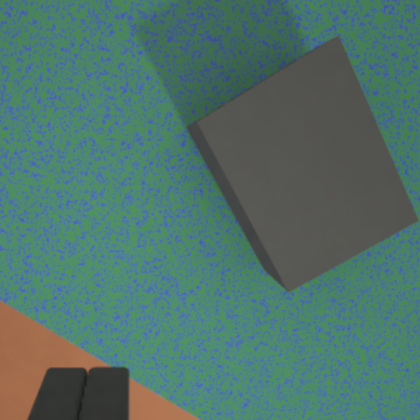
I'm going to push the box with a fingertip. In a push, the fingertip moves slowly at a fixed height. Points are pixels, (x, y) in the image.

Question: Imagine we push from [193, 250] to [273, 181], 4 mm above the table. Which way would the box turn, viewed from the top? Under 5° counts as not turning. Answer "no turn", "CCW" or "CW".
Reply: no turn
